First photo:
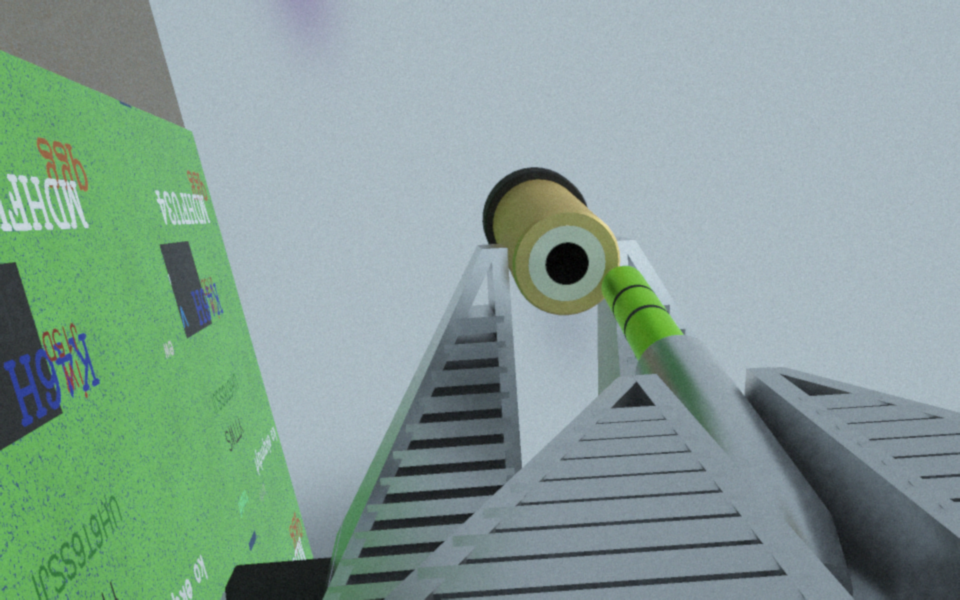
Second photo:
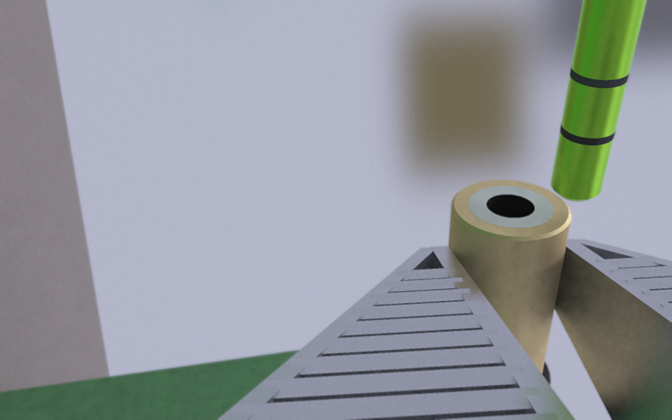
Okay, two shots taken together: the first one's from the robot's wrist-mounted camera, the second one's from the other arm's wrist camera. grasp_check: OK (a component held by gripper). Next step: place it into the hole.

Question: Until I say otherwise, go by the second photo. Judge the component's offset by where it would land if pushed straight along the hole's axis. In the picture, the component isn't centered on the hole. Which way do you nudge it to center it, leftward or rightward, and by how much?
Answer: Leftward, 7.9 mm
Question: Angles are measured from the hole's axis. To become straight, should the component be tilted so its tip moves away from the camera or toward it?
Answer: It should be tilted so its tip moves toward the camera.
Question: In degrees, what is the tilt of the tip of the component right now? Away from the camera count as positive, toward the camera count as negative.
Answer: +5.3°
